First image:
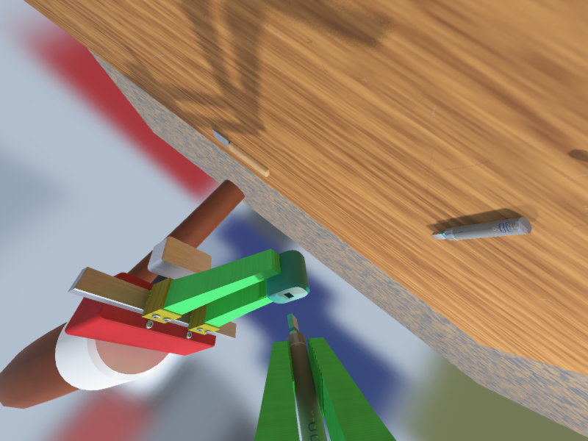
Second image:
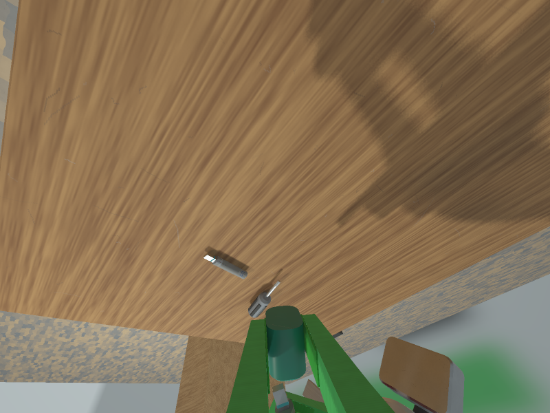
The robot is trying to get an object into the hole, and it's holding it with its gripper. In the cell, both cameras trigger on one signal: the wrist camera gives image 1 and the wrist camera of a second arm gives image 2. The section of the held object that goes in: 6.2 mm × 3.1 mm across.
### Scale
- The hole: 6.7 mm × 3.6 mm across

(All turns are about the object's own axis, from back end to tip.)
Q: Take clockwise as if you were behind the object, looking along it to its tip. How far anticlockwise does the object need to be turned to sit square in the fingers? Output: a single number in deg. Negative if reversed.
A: -28.4
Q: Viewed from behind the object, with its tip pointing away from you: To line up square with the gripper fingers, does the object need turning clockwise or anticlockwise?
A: Clockwise
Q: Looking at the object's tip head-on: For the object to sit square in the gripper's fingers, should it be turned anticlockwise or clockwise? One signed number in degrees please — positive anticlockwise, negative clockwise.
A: 28.4
